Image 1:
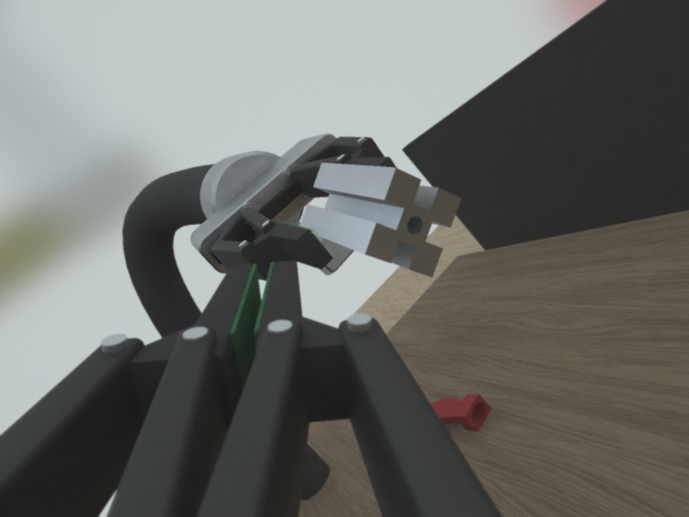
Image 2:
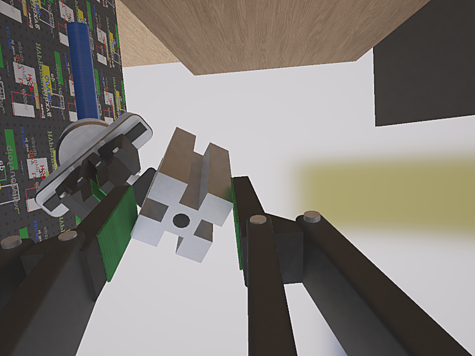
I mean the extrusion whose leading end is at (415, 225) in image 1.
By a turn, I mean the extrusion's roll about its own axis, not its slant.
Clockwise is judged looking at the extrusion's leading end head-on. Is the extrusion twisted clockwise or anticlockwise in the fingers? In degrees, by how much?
30° anticlockwise
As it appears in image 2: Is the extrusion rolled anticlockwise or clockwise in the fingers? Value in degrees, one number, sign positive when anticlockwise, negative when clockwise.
-30
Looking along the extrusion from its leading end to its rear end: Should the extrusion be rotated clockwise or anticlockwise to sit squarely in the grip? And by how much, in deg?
30° clockwise
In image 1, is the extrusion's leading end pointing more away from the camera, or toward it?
toward
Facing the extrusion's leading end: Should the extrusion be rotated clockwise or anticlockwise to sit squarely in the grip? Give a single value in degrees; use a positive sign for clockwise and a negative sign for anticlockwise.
30
